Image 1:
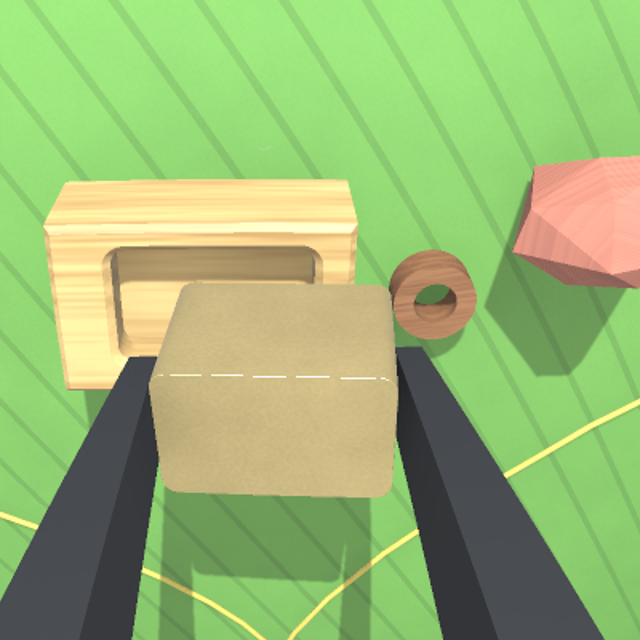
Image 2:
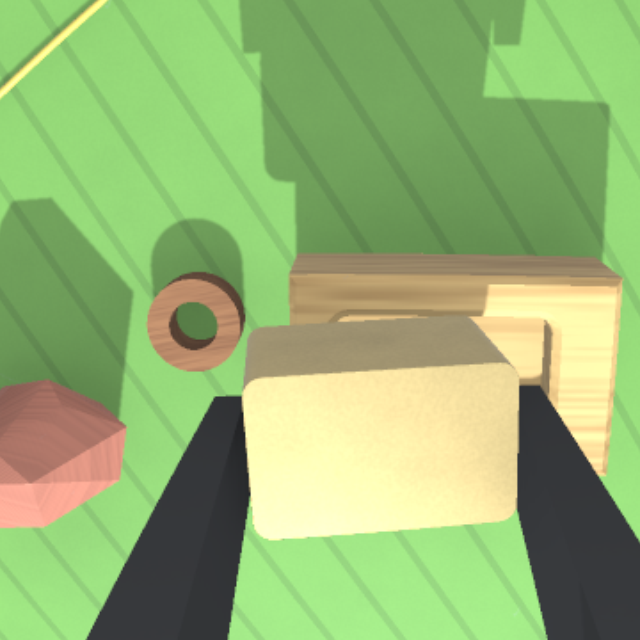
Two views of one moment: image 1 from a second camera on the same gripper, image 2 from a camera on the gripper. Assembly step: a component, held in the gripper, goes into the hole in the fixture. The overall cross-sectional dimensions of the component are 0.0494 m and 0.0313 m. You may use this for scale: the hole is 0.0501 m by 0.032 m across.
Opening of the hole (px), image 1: (213, 310)
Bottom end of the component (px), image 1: (285, 340)
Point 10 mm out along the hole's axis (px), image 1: (211, 331)
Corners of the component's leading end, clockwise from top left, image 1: (178, 282), (392, 284), (386, 395), (189, 391)
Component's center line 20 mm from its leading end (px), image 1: (279, 389)
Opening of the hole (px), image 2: (443, 386)
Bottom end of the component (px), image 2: (365, 390)
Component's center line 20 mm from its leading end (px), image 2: (374, 421)
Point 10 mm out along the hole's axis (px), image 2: (446, 400)
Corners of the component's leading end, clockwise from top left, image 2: (245, 327), (476, 314), (477, 449), (256, 465)
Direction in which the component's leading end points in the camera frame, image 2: [-0.12, -0.31, 0.94]
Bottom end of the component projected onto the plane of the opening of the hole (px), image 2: (365, 376)
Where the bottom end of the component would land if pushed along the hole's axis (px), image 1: (284, 317)
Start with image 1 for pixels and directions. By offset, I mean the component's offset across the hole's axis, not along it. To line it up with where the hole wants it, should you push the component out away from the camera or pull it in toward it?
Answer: Pull in
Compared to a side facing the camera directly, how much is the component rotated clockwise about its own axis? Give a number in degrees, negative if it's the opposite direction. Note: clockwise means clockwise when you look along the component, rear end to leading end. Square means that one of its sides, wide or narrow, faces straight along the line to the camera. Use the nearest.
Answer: -7
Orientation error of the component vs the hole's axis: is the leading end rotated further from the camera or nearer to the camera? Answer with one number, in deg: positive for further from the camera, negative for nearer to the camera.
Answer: 0
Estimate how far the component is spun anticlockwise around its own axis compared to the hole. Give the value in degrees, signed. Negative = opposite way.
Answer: 2
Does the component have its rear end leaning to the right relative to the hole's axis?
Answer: No
